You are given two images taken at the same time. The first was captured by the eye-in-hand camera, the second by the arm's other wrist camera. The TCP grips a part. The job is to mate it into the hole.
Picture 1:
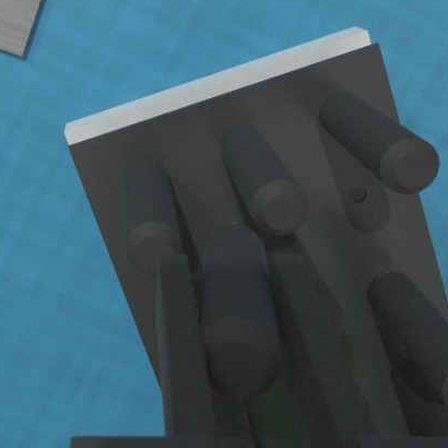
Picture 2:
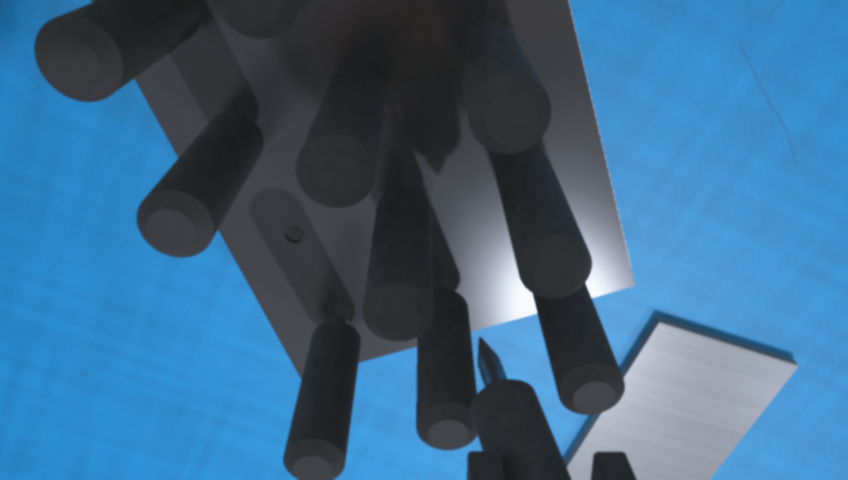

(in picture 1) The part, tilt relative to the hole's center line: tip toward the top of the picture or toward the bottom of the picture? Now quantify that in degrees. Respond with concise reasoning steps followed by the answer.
Tip at x=233, y=223
50 mm back along its center line: x=238, y=359
If it were straight, that would be at x=306, y=402
The difference has a component of 37.1 px toward the top of the picture
At about 6.95 px/mm, that's 37.1 / 6.95 = 5.3 mm
Its tail end leans asin(5.3 / 50) = 6° that way, so its tip points toward the bottom of the picture
So: 6° down

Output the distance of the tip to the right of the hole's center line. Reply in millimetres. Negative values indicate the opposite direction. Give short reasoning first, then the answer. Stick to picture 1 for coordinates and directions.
Tip at x=233, y=223, hole at x=358, y=195
Gap along the axis ≈ 28.0 mm
Pushed straight in, it lands at x=212, y=173
Its miss has a component of 146.9 px to the left
Scale that way ≈ 3.96 px/mm
Offset = 146.9 / 3.96 = 37.1 mm
So: -37.1

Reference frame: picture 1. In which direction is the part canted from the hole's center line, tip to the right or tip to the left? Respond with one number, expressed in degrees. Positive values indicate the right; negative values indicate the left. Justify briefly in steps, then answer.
Tip at x=233, y=223
50 mm back along its center line: x=238, y=359
If it were straight, that would be at x=306, y=402
The difference has a component of 68.3 px to the left
At about 7.89 px/mm, that's 68.3 / 7.89 = 8.7 mm
Its tail end leans asin(8.7 / 50) = 10° that way, so its tip points to the right
So: +10

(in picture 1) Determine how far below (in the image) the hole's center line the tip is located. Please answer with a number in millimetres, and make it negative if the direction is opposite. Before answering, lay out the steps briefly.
Tip at x=233, y=223, hole at x=358, y=195
Gap along the axis ≈ 28.0 mm
Pushed straight in, it lands at x=212, y=173
Its miss has a component of 22.2 px toward the top of the picture
Scale that way ≈ 3.74 px/mm
Offset = 22.2 / 3.74 = 5.9 mm
So: -5.9
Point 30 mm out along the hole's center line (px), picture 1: x=414, y=254
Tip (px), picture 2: x=480, y=338
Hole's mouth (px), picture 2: x=294, y=234
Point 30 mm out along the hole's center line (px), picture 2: x=265, y=317
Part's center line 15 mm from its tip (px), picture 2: x=502, y=401
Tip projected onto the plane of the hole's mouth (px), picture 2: x=470, y=258

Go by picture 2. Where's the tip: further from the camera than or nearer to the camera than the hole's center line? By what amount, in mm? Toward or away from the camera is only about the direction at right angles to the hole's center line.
1.5 mm further

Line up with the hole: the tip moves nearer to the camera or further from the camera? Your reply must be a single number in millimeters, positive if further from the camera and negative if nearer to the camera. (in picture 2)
-1.5
